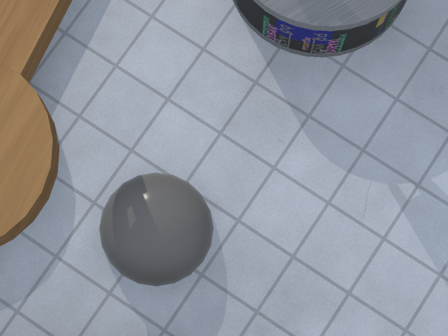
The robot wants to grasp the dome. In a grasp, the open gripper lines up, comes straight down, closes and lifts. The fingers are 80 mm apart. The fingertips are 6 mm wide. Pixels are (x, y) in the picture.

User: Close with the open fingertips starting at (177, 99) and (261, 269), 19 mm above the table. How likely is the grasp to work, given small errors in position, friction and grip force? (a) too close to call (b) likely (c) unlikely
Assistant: c
